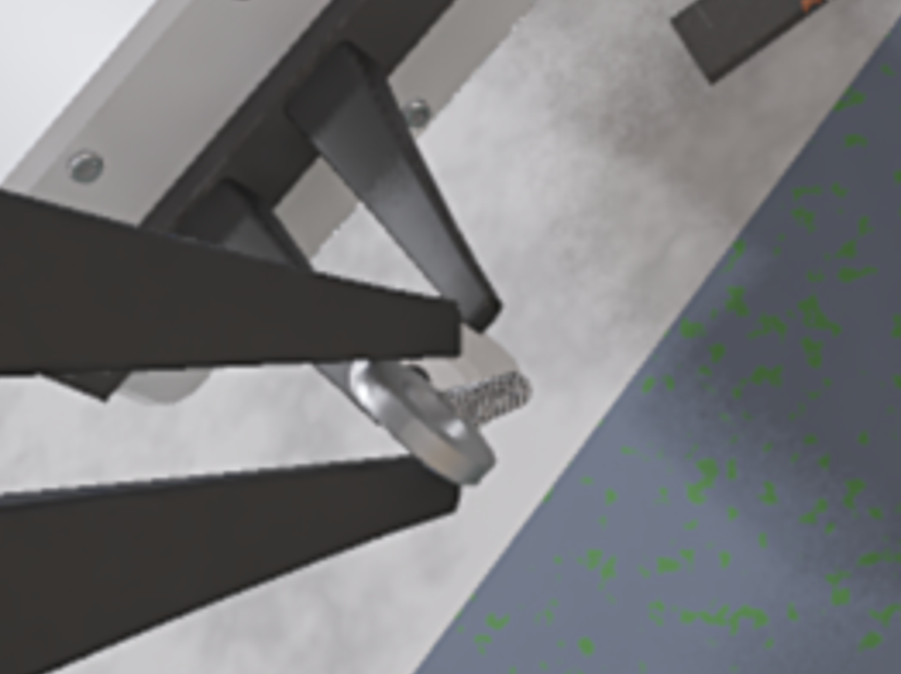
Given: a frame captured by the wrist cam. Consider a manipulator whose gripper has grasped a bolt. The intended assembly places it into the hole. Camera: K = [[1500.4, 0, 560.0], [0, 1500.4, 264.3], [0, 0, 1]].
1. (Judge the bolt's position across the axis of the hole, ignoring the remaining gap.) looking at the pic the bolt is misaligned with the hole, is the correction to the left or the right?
to the left
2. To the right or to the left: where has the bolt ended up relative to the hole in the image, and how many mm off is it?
To the right, 14 mm
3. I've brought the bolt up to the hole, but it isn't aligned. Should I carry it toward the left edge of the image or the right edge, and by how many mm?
The left edge, 14 mm
